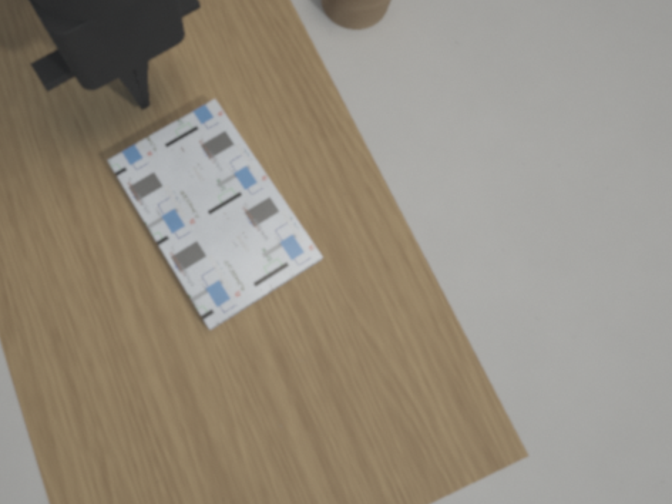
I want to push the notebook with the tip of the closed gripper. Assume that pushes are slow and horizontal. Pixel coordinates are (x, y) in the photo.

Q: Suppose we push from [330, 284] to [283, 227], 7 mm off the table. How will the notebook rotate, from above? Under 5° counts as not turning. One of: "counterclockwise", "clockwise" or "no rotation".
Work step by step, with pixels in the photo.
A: In the photo, it goes mostly up.
The center of mass is at [212, 209].
The push's line passes right of the center of mass.
Pushing up, right of the center of mass, turns it counterclockwise.
Answer: counterclockwise
